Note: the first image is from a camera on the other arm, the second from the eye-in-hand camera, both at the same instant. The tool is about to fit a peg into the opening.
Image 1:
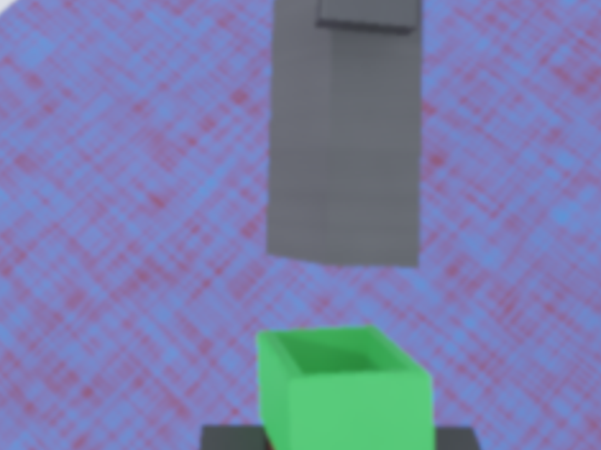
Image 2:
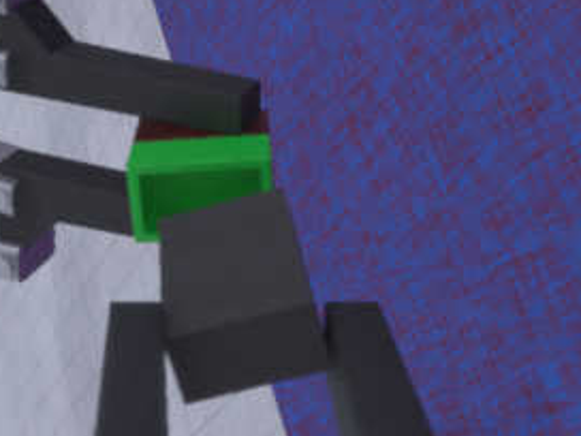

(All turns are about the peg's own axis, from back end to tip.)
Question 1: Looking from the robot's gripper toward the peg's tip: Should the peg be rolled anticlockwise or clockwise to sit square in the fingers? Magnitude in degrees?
16.5° clockwise
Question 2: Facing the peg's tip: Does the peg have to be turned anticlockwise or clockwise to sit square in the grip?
anticlockwise
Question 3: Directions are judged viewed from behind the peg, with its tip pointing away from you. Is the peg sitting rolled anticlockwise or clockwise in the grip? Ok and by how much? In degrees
16.5° anticlockwise
